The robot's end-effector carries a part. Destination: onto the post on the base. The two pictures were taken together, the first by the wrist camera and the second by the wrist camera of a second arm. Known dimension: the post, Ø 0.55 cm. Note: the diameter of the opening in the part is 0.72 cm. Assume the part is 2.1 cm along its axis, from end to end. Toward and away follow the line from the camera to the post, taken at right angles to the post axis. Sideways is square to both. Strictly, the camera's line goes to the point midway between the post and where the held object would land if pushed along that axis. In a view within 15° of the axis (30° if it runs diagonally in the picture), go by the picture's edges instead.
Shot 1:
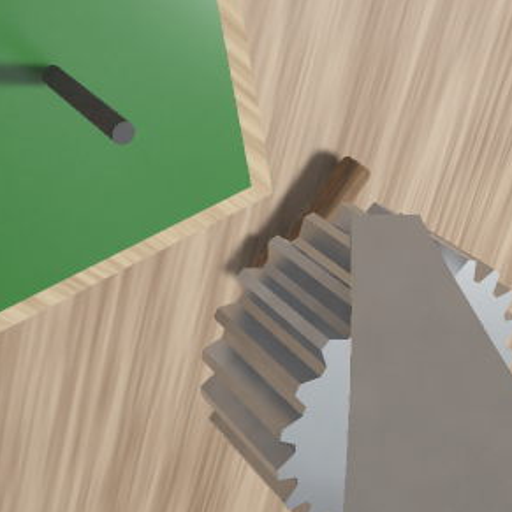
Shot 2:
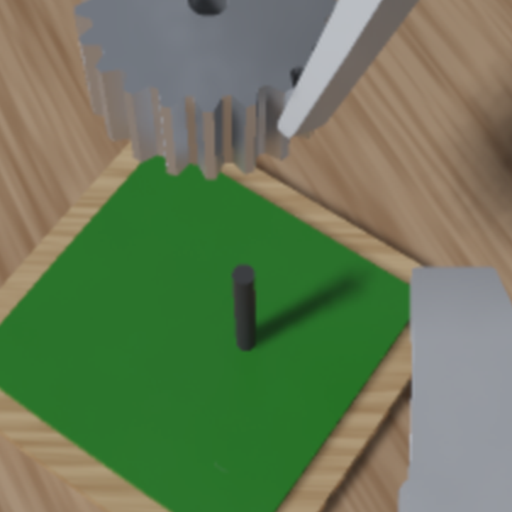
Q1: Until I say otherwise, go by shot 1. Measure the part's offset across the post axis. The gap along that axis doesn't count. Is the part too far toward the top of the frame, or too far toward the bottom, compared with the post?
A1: Too far toward the bottom
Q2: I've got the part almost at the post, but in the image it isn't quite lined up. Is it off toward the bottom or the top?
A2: bottom
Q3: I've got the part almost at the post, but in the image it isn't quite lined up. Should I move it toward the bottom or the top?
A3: top
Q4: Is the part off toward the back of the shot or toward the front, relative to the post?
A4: Toward the back
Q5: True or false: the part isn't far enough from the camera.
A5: False
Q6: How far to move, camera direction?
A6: 5 mm toward the camera.
